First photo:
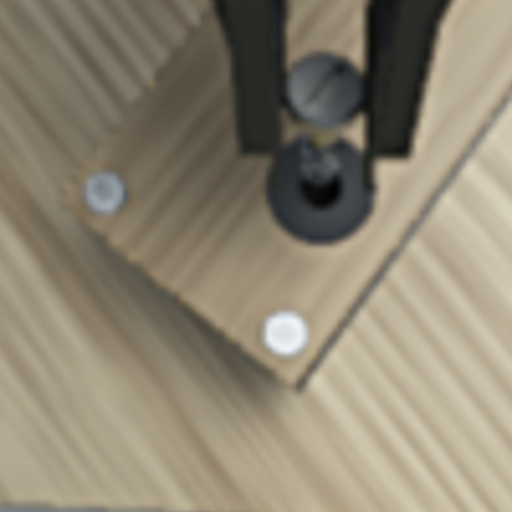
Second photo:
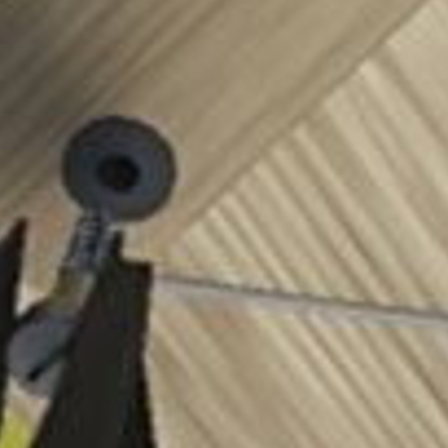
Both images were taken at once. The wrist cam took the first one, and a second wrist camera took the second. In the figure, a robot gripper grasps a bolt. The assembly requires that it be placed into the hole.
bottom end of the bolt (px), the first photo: (318, 165)
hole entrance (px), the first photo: (321, 188)
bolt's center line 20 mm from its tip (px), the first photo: (322, 118)
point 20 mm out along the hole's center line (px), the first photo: (320, 170)
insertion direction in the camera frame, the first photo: [0.06, 0.25, 0.97]
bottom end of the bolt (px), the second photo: (97, 223)
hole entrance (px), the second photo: (117, 174)
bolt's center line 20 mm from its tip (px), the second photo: (68, 304)
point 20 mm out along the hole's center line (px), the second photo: (88, 262)
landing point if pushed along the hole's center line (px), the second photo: (116, 165)
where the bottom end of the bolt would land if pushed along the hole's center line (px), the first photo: (319, 178)
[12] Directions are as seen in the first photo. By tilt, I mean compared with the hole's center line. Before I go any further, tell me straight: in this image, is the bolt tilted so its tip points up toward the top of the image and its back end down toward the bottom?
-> No
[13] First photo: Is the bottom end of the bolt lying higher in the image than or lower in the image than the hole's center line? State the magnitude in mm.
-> 1 mm higher
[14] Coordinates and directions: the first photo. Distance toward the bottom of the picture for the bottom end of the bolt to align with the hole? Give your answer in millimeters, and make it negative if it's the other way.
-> +1
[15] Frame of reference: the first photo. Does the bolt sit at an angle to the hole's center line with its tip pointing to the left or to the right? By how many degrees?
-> 2 degrees left
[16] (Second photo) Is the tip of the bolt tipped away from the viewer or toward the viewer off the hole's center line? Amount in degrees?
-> 9 degrees away
